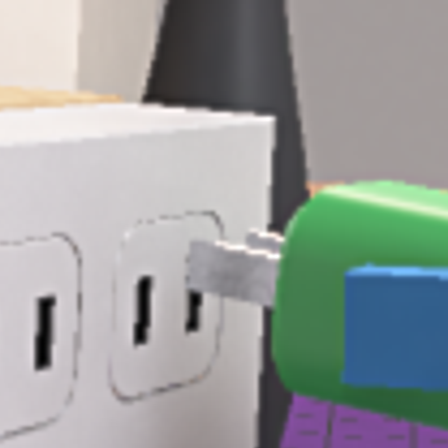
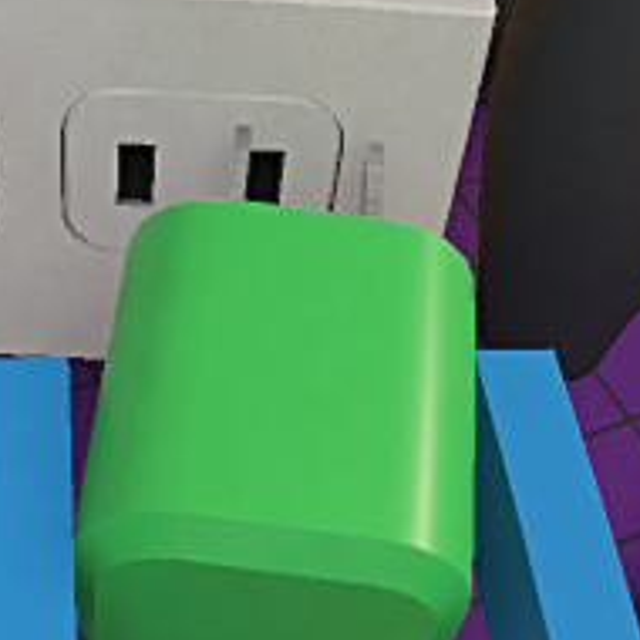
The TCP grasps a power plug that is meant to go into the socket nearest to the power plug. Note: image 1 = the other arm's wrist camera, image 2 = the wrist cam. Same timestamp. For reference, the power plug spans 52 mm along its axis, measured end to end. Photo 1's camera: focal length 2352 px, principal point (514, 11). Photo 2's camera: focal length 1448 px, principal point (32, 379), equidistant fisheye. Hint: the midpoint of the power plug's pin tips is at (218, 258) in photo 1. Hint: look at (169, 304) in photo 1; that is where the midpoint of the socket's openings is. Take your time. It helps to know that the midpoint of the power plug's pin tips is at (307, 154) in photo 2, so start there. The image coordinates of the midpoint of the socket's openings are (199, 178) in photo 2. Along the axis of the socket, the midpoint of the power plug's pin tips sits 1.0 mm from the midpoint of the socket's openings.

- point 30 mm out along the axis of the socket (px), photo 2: (198, 416)
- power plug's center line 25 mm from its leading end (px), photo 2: (289, 358)
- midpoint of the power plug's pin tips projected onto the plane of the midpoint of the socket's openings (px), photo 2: (306, 147)
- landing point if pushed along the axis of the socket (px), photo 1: (211, 257)
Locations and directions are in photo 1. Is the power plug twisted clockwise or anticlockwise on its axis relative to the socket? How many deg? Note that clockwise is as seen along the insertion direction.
0°
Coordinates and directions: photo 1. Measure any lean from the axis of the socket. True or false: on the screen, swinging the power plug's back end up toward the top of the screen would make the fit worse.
False
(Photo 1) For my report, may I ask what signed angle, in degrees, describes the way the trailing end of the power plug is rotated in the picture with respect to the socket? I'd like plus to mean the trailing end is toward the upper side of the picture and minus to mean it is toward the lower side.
-4°
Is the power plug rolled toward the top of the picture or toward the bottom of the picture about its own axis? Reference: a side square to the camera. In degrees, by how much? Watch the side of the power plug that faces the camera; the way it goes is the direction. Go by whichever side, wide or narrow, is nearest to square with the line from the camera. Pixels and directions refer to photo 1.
12° down
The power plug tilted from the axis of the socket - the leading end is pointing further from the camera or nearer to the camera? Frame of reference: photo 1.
further
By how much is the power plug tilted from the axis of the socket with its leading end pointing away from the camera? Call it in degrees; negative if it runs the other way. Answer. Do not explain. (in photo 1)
5
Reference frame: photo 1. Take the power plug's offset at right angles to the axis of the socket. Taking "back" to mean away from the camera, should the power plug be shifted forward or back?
forward
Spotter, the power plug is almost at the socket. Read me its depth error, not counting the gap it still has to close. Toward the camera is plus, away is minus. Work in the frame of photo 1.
-9 mm
